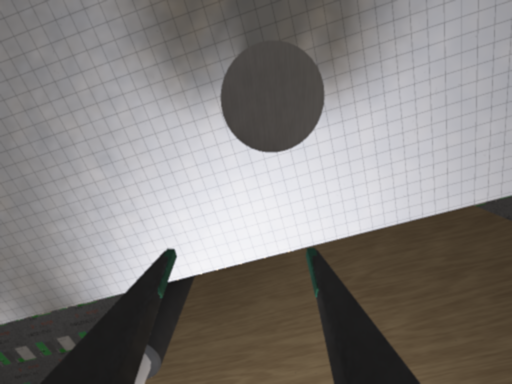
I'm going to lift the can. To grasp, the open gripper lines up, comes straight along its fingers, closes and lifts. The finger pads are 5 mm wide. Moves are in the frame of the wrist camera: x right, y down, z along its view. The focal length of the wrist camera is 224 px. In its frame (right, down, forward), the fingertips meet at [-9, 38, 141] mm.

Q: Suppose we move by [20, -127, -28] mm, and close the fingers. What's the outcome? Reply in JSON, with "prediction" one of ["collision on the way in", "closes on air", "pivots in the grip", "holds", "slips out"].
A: {"prediction": "closes on air"}

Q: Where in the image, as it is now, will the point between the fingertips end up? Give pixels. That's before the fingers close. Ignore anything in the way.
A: [277, 16]
